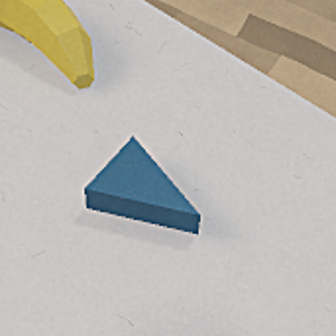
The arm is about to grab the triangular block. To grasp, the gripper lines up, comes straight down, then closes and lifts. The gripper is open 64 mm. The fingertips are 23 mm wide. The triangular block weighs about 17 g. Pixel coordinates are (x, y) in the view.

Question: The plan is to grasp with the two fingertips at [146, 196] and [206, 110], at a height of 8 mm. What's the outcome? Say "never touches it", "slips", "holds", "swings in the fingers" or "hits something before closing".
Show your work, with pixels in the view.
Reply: Way in: a finger hits the triangular block at [162, 206].
Answer: hits something before closing
